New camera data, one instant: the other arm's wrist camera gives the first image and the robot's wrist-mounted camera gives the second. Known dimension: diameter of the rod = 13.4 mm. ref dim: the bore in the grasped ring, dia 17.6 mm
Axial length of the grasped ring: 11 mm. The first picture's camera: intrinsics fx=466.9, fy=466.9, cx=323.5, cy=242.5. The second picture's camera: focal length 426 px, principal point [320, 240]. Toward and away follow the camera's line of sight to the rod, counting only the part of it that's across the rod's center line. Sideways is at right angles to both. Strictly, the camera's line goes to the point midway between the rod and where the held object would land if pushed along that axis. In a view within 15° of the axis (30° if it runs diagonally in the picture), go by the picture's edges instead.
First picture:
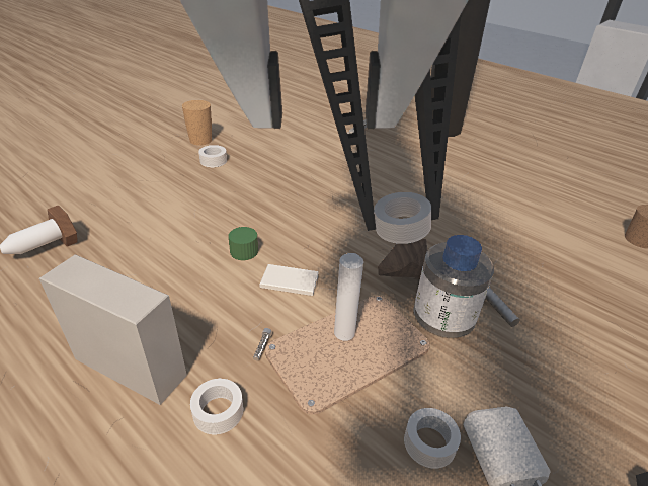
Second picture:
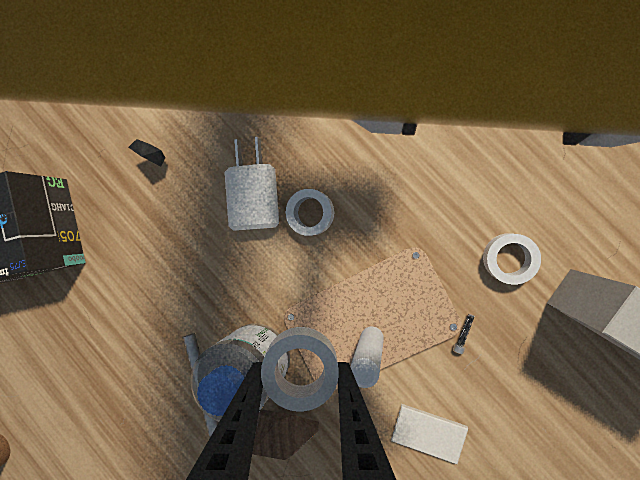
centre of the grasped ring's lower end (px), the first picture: [403, 226]
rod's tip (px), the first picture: [352, 258]
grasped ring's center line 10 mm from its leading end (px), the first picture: [402, 210]
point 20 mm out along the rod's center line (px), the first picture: [354, 229]
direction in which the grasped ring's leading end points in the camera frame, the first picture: [0.14, 0.77, 0.62]
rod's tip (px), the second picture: [363, 374]
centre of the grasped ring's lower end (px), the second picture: [301, 362]
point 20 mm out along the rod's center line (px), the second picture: [359, 392]
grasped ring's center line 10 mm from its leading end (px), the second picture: [299, 371]
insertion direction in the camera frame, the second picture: [0.18, -0.04, 0.98]
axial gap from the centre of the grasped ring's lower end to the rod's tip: 31.5 mm
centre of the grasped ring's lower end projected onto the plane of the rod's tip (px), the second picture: [316, 340]
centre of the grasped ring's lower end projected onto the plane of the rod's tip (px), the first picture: [394, 274]
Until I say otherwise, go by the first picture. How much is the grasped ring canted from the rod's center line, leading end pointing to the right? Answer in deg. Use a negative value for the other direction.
10
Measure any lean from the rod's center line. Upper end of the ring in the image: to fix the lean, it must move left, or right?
right
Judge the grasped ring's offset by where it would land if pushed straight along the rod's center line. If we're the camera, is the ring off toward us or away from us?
toward us
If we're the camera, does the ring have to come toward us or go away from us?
away from us
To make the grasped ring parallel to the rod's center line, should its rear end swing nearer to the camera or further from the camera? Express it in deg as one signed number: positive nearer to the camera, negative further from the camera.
-2
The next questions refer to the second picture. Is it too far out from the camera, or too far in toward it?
Too far in toward the camera, 5.1 mm.
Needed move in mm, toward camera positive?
-5.1 mm
